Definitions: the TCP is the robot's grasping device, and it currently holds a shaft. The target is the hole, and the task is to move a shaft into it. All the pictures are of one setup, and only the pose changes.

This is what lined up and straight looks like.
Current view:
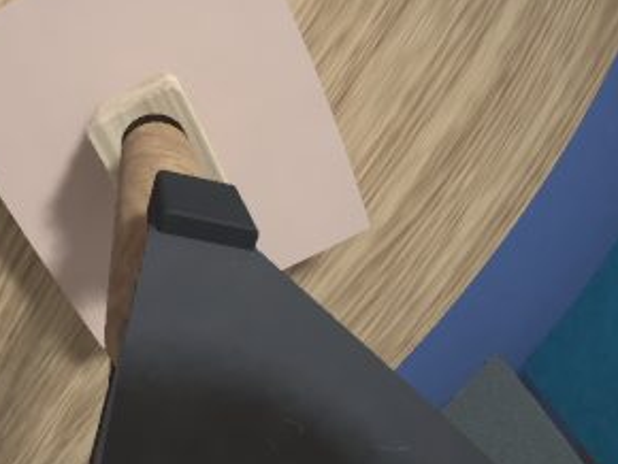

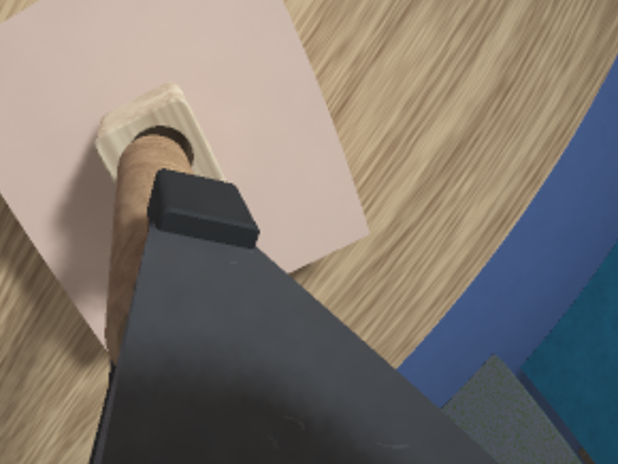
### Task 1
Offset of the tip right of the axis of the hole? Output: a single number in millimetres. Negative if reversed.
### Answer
-3.3
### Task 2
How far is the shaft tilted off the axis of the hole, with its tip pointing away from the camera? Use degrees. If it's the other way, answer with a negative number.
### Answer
3
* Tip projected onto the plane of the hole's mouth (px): [151, 156]

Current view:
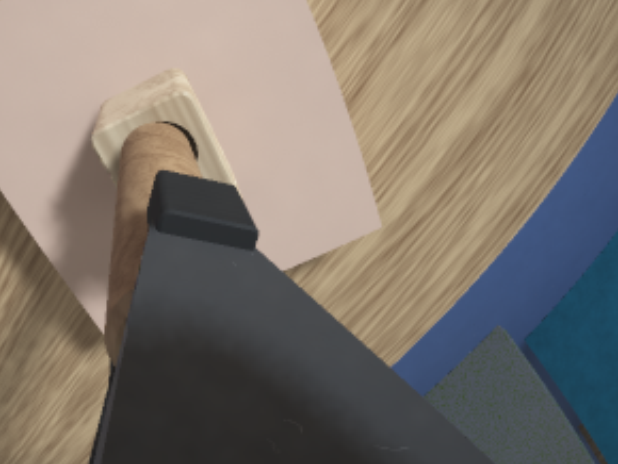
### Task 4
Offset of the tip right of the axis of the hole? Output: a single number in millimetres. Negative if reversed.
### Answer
-2.2
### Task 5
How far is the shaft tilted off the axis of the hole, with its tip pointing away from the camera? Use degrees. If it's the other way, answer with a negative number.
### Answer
5
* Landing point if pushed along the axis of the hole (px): [155, 153]

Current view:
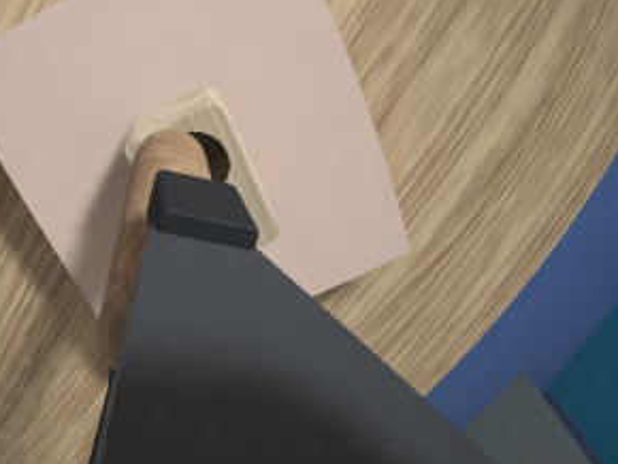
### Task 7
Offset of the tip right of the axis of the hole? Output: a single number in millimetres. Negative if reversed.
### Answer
-8.4
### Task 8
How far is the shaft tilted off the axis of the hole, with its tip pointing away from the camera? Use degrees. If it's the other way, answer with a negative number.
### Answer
1
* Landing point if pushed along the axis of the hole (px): [170, 162]

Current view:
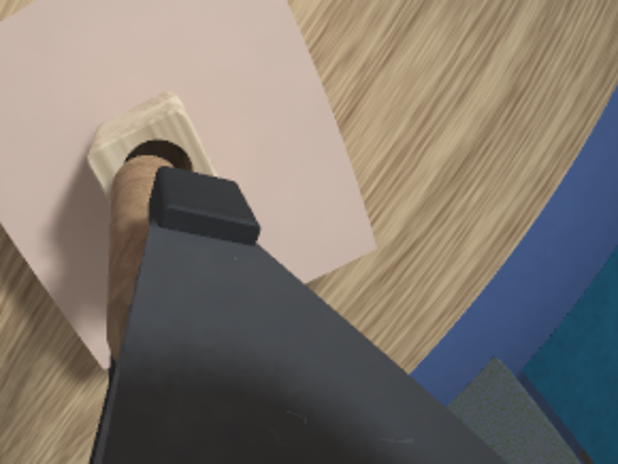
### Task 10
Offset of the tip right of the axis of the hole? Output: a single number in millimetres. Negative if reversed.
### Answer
-4.4
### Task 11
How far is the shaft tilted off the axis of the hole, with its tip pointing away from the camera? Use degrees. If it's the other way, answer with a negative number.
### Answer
7
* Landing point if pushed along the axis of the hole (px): [146, 187]

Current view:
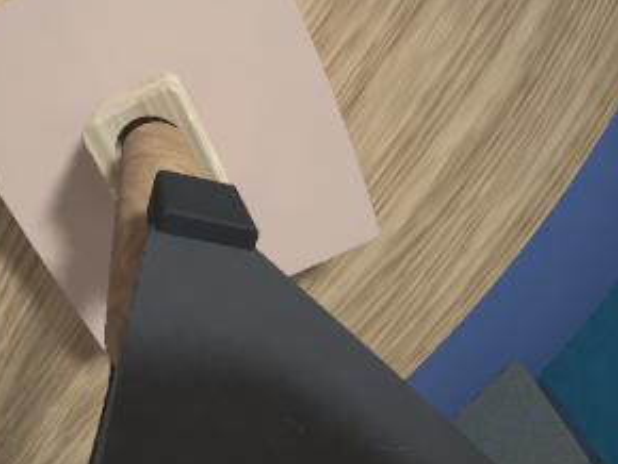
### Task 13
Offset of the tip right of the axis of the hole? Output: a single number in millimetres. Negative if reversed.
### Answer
2.1
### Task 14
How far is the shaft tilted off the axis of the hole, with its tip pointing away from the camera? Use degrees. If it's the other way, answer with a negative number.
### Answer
1
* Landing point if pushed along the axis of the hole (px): [156, 151]

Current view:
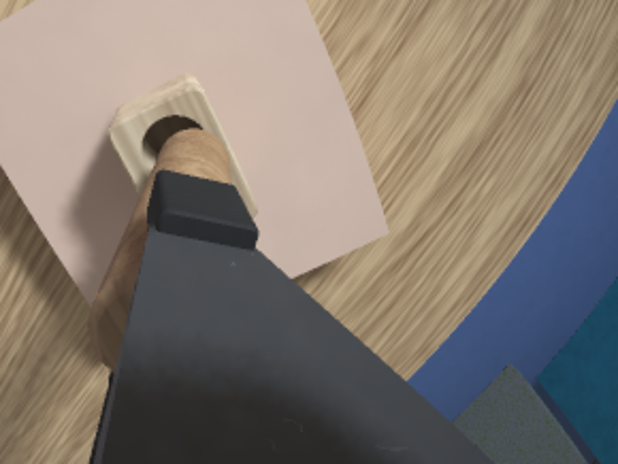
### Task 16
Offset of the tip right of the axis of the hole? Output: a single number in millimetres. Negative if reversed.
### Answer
5.8
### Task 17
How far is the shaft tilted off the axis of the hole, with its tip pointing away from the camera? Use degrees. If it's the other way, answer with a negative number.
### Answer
2
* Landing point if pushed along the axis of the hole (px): [192, 153]

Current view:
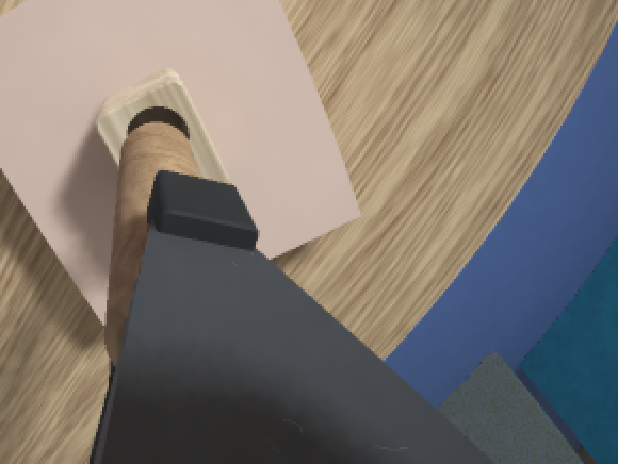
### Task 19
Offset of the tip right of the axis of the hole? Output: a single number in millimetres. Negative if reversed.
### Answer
-1.9
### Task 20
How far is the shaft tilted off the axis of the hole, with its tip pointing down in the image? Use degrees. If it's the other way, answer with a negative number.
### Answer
0
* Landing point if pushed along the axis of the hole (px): [153, 135]
